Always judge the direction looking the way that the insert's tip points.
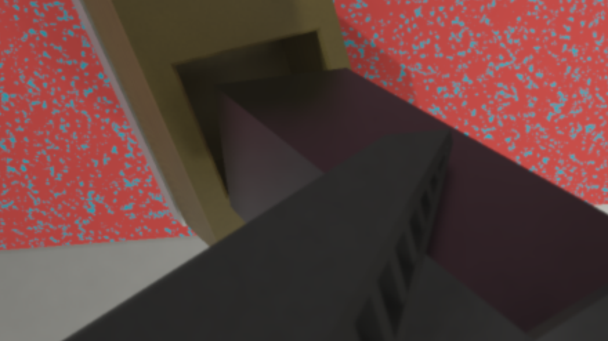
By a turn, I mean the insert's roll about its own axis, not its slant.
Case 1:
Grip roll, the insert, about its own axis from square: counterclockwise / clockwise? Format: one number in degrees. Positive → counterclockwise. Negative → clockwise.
-9
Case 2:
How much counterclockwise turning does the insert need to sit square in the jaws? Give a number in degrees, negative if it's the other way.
9
